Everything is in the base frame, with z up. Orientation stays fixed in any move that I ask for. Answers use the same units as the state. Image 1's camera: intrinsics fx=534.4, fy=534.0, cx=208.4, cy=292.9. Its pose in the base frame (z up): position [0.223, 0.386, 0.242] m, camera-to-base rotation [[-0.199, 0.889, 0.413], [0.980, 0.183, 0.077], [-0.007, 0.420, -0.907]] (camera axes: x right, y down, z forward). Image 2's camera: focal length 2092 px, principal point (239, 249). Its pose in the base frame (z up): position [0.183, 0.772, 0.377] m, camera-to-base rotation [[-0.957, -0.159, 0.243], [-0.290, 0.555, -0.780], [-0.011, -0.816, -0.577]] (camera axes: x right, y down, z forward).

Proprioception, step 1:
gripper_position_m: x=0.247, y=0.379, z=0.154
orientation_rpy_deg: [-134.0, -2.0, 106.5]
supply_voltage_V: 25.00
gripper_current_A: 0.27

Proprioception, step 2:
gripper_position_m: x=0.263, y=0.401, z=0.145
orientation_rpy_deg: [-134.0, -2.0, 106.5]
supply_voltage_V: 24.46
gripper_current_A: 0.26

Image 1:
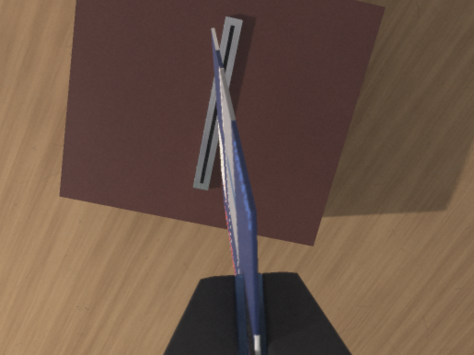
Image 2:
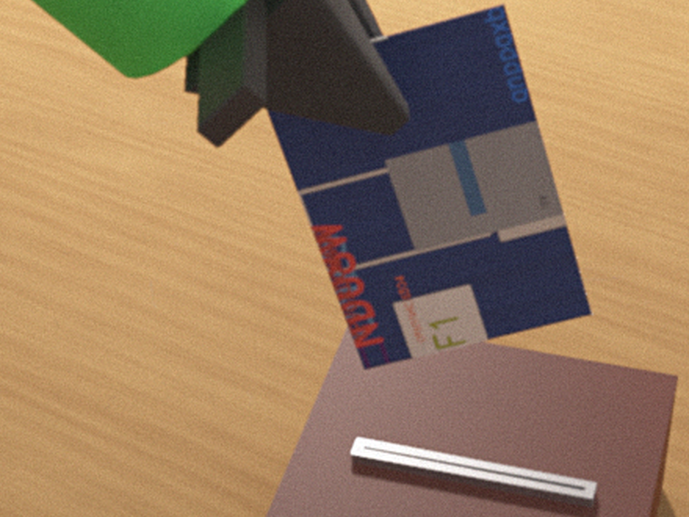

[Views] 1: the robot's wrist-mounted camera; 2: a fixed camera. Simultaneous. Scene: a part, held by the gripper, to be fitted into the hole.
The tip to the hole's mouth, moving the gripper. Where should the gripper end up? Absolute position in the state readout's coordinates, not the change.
x=0.262, y=0.400, z=0.106
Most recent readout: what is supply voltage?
24.46 V
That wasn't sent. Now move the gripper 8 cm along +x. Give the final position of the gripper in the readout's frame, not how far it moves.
x=0.343, y=0.401, z=0.145
